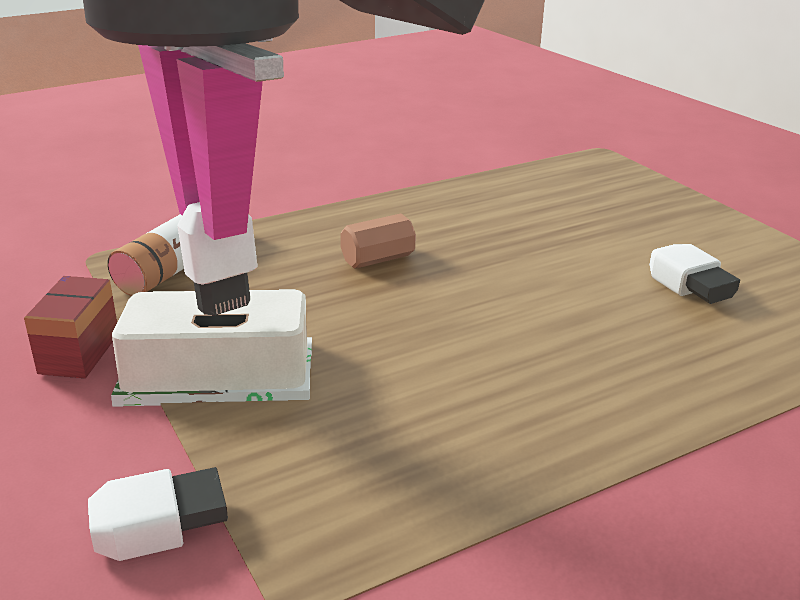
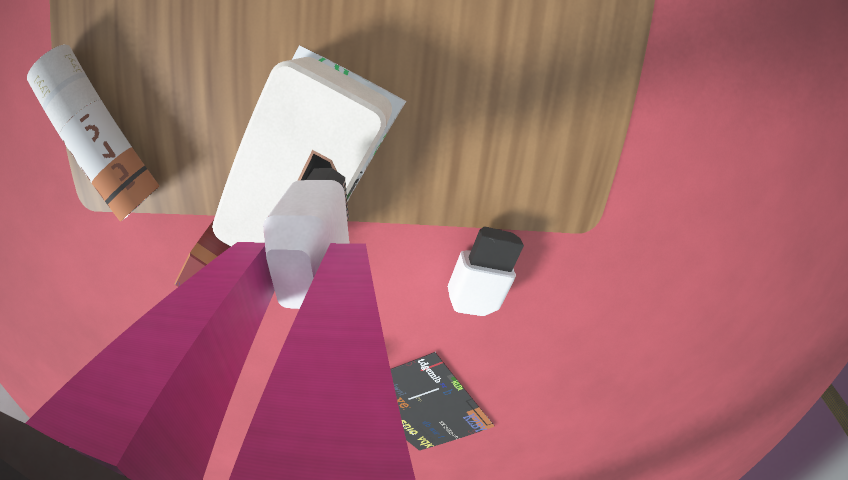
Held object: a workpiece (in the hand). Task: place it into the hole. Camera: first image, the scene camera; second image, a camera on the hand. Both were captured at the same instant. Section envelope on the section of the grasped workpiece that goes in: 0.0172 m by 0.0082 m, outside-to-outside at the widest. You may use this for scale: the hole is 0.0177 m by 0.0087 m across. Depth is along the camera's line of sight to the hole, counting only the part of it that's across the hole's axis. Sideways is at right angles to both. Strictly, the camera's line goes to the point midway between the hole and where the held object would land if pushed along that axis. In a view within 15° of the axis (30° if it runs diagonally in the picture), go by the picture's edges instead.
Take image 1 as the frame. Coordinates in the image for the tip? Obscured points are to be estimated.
[226, 306]
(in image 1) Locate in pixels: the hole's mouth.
[219, 320]
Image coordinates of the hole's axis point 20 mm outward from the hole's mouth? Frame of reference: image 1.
[215, 268]
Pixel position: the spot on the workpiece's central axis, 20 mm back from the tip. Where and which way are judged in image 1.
[219, 251]
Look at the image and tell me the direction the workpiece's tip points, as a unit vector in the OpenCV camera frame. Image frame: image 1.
[0.03, 0.89, 0.45]
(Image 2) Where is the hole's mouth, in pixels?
[314, 185]
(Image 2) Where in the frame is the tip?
[332, 197]
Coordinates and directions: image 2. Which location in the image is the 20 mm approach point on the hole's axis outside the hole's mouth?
[294, 215]
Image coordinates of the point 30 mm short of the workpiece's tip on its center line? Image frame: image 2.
[301, 261]
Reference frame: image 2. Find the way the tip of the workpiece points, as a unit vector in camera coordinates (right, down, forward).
[0.02, -0.53, 0.85]
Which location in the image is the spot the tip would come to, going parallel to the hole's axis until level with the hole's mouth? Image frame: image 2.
[338, 185]
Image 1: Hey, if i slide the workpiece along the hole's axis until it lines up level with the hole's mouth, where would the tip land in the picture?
[228, 329]
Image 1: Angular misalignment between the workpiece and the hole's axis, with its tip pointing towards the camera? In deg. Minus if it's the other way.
0
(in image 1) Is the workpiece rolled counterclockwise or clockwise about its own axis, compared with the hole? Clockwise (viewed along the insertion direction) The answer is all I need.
counterclockwise
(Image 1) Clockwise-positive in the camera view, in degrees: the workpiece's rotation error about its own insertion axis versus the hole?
-31°
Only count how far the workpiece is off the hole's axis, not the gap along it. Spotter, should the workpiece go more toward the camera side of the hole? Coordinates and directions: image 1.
No
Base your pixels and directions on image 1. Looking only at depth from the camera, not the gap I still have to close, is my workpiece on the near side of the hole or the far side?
It's on the near side.
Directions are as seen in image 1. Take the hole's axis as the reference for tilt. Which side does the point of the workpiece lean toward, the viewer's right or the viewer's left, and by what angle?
The viewer's right, 3°
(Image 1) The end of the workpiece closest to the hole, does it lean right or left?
It leans right.
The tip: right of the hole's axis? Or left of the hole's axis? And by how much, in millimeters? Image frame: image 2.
right, 6 mm
